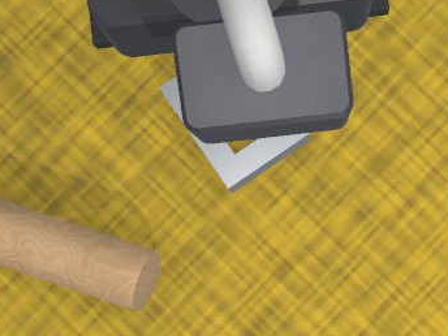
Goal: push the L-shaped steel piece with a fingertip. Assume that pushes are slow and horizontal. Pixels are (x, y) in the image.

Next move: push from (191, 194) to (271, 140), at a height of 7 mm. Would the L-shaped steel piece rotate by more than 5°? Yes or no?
Yes
